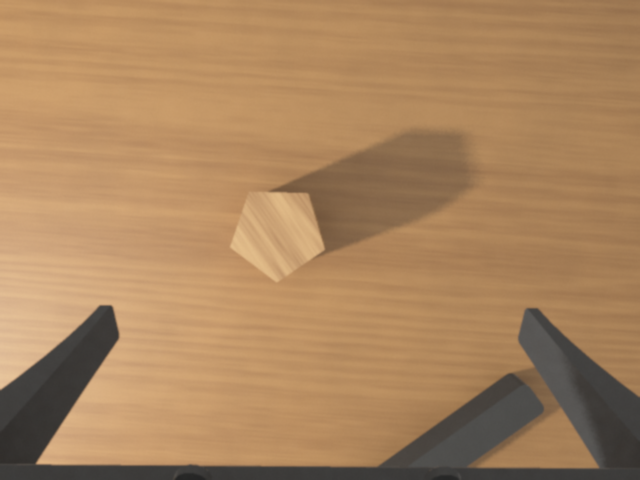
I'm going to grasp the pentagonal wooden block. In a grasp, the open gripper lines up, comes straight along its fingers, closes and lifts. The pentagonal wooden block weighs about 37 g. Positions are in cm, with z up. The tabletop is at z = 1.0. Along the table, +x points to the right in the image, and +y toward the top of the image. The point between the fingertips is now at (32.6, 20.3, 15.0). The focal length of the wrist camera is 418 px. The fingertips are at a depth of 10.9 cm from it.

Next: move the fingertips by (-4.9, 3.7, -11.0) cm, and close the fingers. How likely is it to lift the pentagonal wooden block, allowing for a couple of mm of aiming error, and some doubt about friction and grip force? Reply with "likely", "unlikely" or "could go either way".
could go either way
